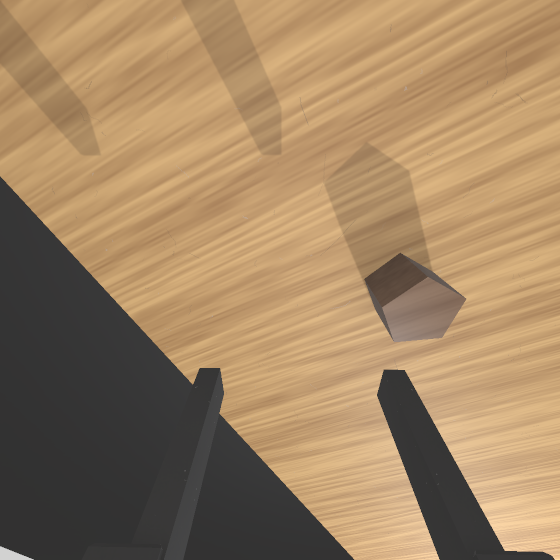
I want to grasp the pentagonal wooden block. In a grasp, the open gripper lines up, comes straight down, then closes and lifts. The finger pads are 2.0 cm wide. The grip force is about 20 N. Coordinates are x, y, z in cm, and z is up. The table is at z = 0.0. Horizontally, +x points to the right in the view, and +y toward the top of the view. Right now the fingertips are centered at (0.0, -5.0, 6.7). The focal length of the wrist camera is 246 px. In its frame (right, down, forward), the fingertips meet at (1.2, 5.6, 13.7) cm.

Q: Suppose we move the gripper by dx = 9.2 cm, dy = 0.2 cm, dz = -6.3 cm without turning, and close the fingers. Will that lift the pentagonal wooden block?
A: No

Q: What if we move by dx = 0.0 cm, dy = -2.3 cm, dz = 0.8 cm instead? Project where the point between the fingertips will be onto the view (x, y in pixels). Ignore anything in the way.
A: (300, 420)

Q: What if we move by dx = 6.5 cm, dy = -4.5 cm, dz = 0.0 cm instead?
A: (400, 430)

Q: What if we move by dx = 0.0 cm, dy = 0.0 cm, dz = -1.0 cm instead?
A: (299, 366)

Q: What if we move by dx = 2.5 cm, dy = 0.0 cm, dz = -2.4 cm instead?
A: (336, 349)
